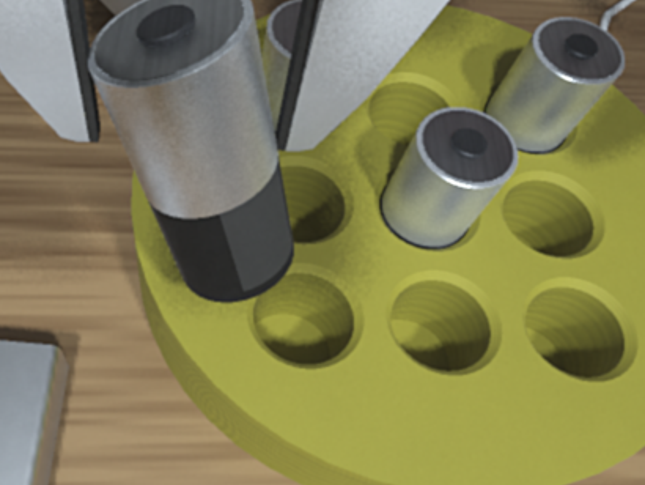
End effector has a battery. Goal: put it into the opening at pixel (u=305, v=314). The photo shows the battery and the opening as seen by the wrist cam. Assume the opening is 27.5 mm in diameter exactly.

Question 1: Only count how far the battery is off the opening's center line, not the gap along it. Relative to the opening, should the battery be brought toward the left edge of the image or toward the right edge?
It should be brought toward the right edge.

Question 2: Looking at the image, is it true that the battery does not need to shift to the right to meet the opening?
No

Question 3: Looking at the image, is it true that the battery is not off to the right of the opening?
Yes

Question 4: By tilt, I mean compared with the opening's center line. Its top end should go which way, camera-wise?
Toward the camera.

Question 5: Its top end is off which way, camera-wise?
Away from the camera.

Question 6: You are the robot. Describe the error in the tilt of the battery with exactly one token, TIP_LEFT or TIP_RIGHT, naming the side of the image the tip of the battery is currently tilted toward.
TIP_RIGHT
